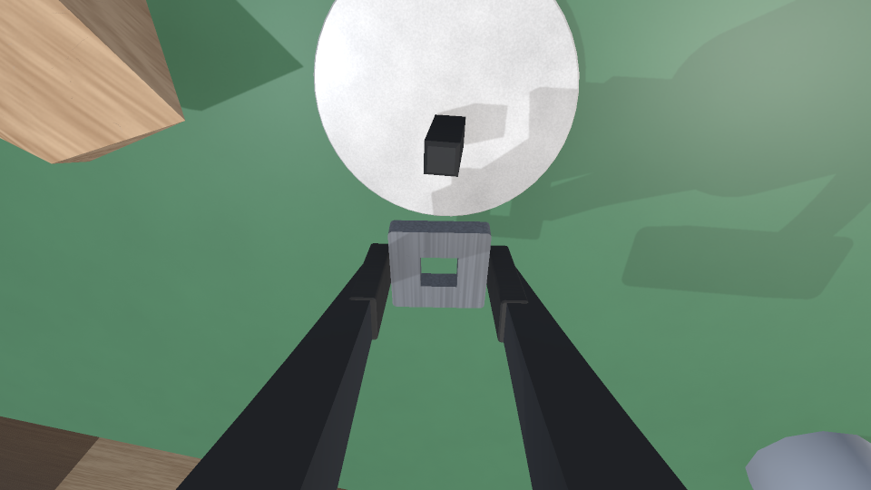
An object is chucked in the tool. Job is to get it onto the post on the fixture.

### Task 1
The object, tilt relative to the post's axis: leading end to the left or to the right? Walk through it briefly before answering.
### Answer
Leading end at [439, 259]
10 mm back along its center line: [438, 276]
If it were straight, that would be at [436, 275]
The difference has a component of 3.0 px to the right
At about 2.73 px/mm, that's 3.0 / 2.73 = 1.1 mm
Its back end leans asin(1.1 / 10) = 6° that way, so its leading end points to the left
Final answer: left
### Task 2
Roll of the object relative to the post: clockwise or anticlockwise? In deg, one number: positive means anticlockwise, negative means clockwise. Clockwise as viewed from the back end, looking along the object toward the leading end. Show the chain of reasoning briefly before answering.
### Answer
Across its leading end, its midline runs from [392, 258] to [485, 260]
Matched to the post, that would run from [392, 258] to [485, 261]
So it's rolled about 1° anticlockwise
Final answer: 1
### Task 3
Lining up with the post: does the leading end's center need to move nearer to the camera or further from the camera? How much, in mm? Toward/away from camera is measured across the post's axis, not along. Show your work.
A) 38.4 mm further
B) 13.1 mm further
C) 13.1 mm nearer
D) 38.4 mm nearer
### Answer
Leading end at [439, 259], post at [441, 160]
Gap along the axis ≈ 3.0 mm
Pushed straight on, it lands at [440, 255]
Its miss has a component of 92.2 px further from the camera
Scale that way ≈ 2.4 px/mm
Offset = 92.2 / 2.4 = 38.4 mm
Final answer: D
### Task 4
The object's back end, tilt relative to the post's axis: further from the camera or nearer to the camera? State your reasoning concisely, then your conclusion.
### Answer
If it were straight, the object would be seen about 35° from end-on
It's seen about 38° from end-on
Its back end leans 38 - 35 = 3° further from the camera, so its leading end points nearer to the camera
Final answer: further
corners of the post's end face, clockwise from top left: [427, 146], [455, 148], [453, 174], [426, 172]
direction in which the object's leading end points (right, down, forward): [0.02, -0.59, 0.80]
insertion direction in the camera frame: [0.12, -0.54, 0.83]
